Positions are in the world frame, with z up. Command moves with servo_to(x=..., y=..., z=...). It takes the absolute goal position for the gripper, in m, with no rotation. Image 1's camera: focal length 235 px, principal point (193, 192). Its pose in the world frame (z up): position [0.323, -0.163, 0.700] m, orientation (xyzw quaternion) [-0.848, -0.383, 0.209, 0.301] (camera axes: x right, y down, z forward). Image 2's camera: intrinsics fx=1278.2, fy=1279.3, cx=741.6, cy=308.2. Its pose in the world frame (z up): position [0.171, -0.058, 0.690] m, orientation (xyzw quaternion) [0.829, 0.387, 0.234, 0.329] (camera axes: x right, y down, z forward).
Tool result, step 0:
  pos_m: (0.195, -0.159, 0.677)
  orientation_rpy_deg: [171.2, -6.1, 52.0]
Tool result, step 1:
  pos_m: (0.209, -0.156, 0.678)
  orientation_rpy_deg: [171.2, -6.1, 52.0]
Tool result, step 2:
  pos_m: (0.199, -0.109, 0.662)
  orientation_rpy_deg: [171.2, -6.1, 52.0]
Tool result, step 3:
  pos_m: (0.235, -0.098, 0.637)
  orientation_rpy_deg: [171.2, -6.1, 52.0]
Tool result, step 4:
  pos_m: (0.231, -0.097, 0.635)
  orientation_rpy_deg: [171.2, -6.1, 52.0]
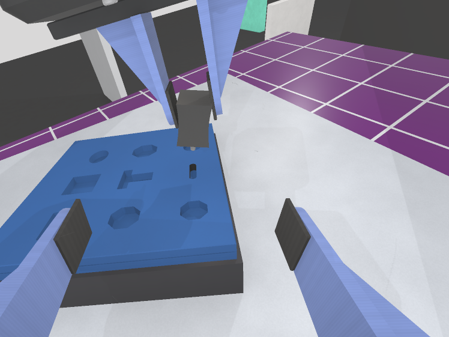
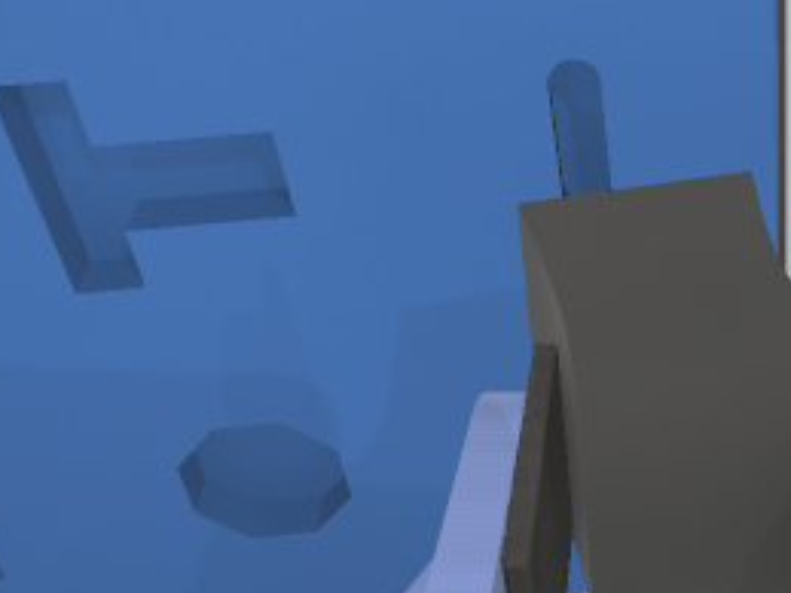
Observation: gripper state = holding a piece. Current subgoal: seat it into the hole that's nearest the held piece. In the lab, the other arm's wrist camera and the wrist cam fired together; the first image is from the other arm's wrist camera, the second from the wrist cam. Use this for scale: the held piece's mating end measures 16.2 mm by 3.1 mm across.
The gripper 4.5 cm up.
servo_to(x=0.231, y=-0.097, z=0.680)
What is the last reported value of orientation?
[171.2, -6.1, 52.0]
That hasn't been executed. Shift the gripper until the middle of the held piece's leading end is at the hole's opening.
servo_to(x=0.230, y=-0.099, z=0.616)
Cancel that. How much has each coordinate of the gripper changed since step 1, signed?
(0.022, 0.059, -0.043)
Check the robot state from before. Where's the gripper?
(0.231, -0.097, 0.635)
